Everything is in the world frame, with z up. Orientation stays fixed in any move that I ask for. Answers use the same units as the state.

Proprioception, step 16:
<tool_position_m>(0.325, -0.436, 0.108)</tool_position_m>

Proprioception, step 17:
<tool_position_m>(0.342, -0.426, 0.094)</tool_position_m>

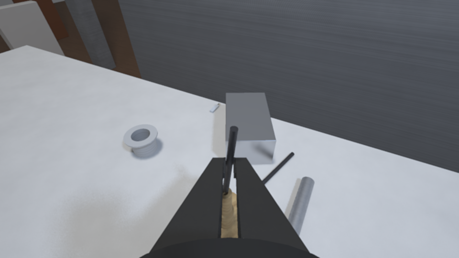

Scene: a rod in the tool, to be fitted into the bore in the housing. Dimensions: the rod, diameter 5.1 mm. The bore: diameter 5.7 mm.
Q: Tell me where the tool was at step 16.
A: (0.325, -0.436, 0.108)
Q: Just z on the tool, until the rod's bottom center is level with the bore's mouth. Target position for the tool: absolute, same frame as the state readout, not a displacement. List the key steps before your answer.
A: Now at (0.342, -0.426, 0.094)
Move by (0.000, 0.000, -0.003)
x: 0.342 + 0.000 = 0.342
y: -0.426 + 0.000 = -0.426
z: 0.094 - 0.003 = 0.091
So: (0.342, -0.426, 0.091)
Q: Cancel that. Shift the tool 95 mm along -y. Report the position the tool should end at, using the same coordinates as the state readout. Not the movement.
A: (0.342, -0.521, 0.094)
